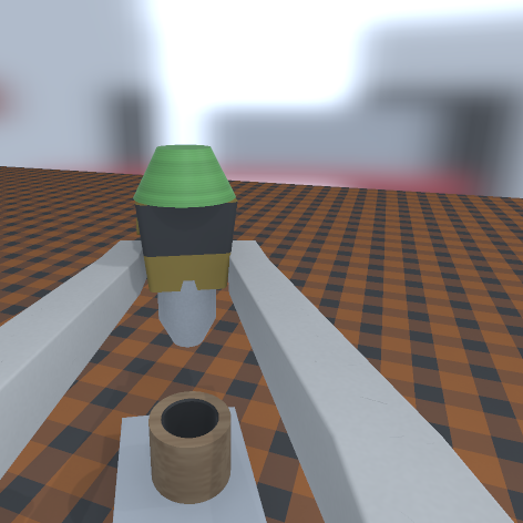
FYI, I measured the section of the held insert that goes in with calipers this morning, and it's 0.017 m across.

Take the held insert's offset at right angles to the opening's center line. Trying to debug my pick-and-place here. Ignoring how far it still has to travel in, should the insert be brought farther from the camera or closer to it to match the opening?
Farther
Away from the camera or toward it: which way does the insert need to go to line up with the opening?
away
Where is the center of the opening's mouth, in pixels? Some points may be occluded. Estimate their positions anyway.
(190, 417)
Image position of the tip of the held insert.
(188, 339)
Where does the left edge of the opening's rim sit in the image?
(163, 418)
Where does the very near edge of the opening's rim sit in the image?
(190, 436)
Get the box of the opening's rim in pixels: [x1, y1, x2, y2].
[163, 399, 217, 436]
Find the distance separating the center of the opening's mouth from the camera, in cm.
15.5 cm
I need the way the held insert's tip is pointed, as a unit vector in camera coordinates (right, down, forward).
[0.00, 0.96, 0.29]
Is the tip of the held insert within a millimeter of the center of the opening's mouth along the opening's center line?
No
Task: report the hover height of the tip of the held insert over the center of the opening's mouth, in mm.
30 mm
